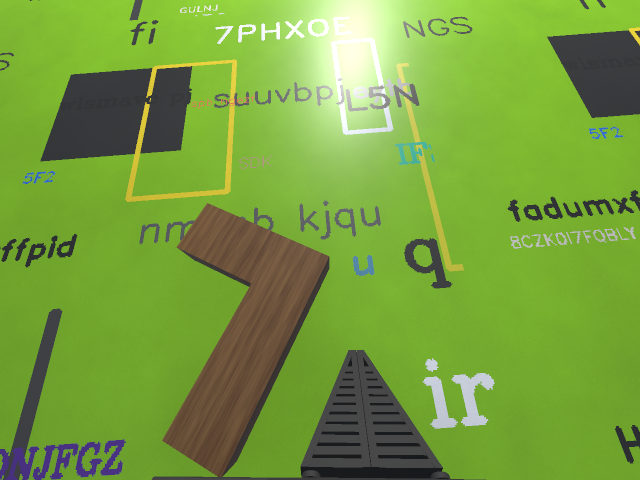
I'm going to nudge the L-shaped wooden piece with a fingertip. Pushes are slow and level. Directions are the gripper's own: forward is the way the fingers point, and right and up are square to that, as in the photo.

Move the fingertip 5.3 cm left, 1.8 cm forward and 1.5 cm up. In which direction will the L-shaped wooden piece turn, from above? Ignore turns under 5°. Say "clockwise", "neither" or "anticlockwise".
neither

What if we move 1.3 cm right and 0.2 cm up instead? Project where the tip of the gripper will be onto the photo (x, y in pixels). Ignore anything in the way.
(385, 357)
